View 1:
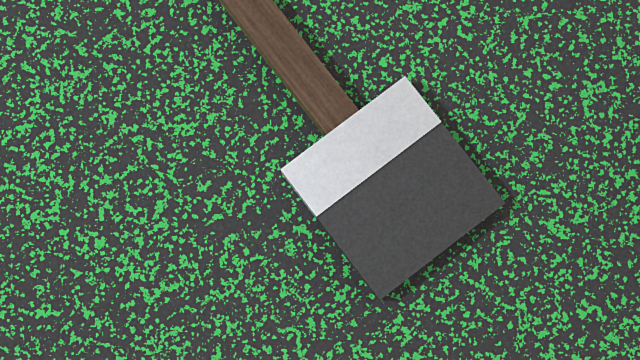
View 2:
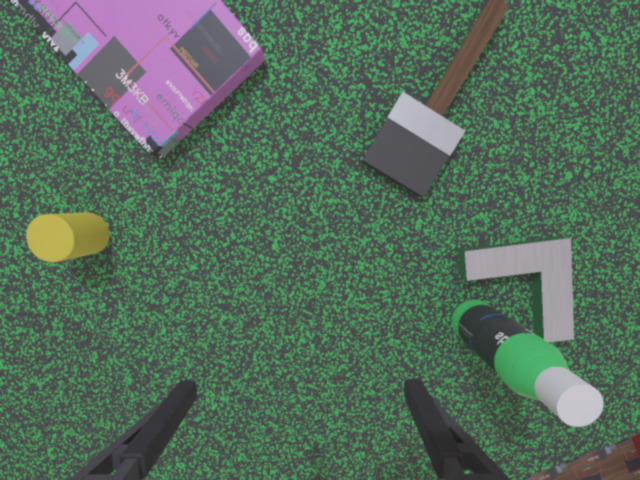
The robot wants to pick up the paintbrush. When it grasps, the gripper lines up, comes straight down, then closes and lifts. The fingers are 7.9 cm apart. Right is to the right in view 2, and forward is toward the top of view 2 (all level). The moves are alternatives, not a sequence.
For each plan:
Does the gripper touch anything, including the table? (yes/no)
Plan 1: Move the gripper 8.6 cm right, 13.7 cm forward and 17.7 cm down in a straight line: no
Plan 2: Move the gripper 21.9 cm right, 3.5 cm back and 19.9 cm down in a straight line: yes
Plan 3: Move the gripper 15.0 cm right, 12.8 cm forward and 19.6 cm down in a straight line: yes
